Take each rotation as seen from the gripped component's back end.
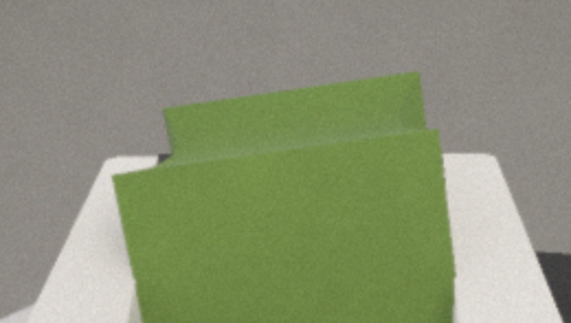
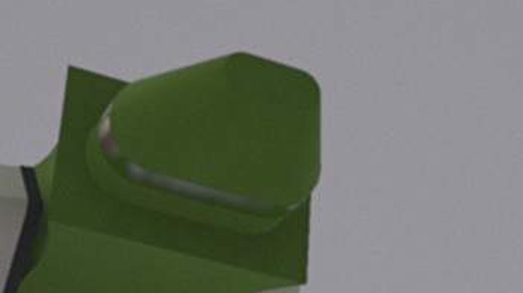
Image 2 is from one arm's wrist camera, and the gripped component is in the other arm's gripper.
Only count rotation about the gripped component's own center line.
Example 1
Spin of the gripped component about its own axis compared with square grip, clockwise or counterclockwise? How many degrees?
8° counterclockwise
